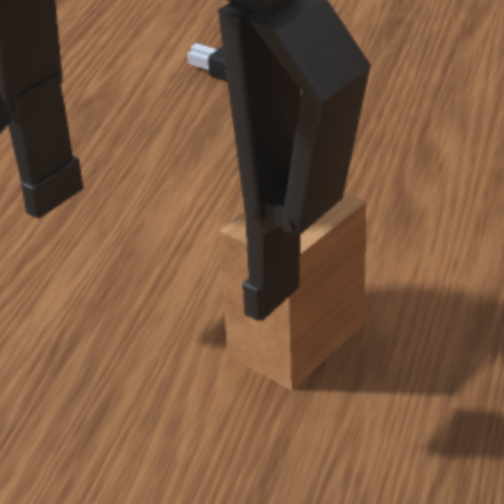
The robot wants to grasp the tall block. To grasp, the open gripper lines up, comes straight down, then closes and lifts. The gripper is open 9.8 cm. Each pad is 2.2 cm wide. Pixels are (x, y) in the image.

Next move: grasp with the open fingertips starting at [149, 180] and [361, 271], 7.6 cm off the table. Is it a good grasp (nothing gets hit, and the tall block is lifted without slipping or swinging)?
No
